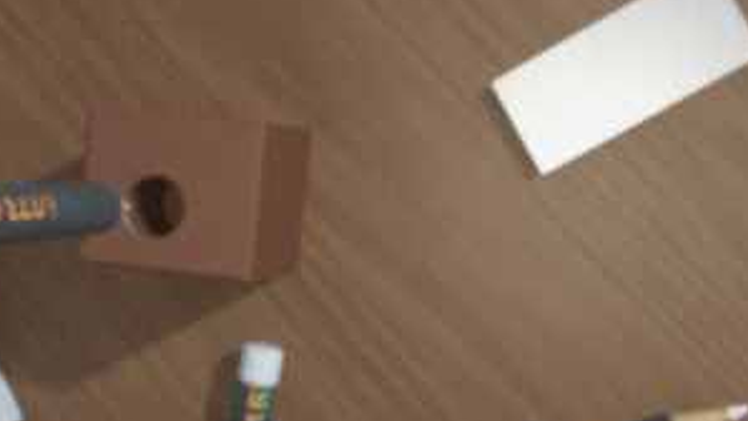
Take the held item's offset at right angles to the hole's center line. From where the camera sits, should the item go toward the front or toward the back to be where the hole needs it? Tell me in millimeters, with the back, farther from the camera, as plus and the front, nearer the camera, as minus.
-2.2 mm
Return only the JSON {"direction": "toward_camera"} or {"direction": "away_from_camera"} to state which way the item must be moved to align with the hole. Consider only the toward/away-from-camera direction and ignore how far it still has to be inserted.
{"direction": "toward_camera"}
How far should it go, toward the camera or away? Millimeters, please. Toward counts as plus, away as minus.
+2.2 mm
